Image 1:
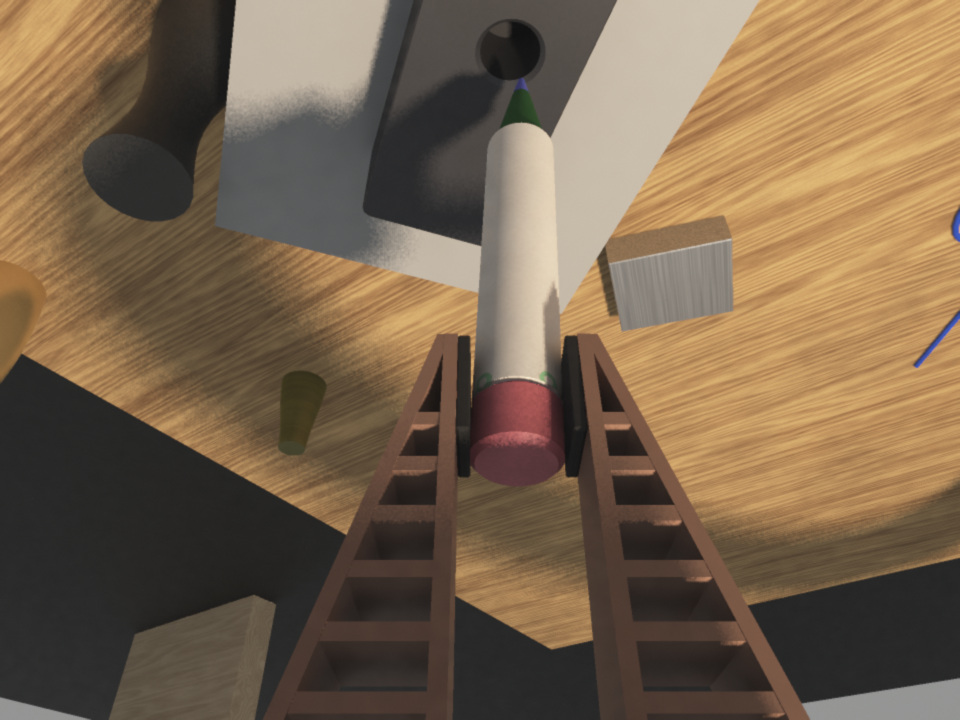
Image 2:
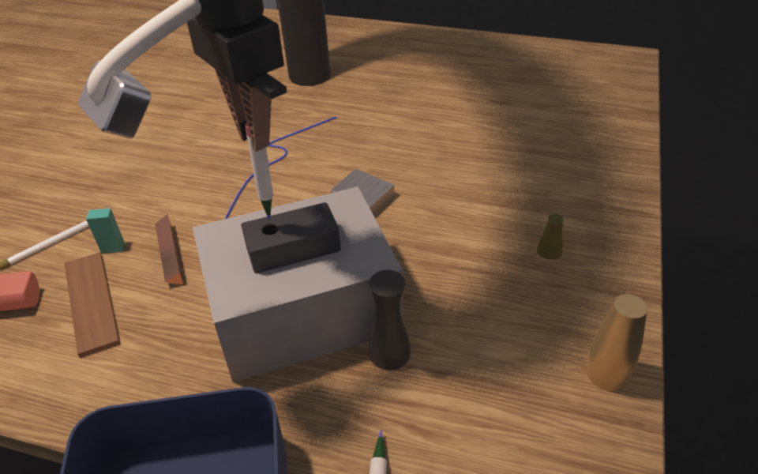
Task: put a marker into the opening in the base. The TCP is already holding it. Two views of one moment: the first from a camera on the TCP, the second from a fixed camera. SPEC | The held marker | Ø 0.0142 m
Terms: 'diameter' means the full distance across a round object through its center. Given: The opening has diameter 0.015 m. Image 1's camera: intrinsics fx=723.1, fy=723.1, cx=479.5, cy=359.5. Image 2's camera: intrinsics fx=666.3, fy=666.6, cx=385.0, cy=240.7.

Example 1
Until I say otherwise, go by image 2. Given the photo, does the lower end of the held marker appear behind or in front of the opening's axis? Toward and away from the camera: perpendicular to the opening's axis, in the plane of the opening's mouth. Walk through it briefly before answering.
Image 2: leading end at [269, 219], opening at [270, 228]
Image 1: leading end at [521, 80], opening at [510, 54]
Let g be the gap along the axis, d the offset away from image 2's camera, and s the offset to the right in image 2
s ≈ 1.0 mm
In image 2 it looks 8.6 mm out along the axis: 0.75 g + 0.66 d = 8.6
In image 1 it looks 2.3 mm across the axis (right is positive): 0.87 d - 0.5 s = 2.3
Solving: g = 8.6 mm, d = 3.2 mm
So: Behind
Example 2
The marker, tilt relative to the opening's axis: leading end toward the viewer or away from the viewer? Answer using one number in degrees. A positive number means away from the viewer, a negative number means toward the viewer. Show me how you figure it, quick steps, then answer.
If it were straight, the marker would be seen about 50° from end-on
It's seen about 47° from end-on
Its tail end leans 50 - 47 = 3° toward the viewer, so its leading end points away from the viewer
So: +3
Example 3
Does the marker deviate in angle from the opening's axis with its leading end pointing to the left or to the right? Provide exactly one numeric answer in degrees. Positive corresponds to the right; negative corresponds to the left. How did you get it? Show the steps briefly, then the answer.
Leading end at [269, 219]
50 mm back along its center line: [262, 178]
If it were straight, that would be at [261, 177]
The difference has a component of 1.3 px to the right
At about 1.14 px/mm, that's 1.3 / 1.14 = 1.1 mm
Its tail end leans asin(1.1 / 50) = 1° that way, so its leading end points to the left
So: -1
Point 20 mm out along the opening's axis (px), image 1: [512, 96]
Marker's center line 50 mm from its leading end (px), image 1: [519, 211]
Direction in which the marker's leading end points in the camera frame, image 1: [0.04, -0.76, 0.64]
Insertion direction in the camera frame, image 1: [0.00, -0.76, 0.65]
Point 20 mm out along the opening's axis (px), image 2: [267, 212]
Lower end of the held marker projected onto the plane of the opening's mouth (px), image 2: [270, 226]
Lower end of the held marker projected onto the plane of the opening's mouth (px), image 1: [520, 63]
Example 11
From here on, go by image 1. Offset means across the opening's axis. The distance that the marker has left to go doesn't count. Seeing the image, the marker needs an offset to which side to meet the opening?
The left
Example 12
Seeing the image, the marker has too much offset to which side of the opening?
The right
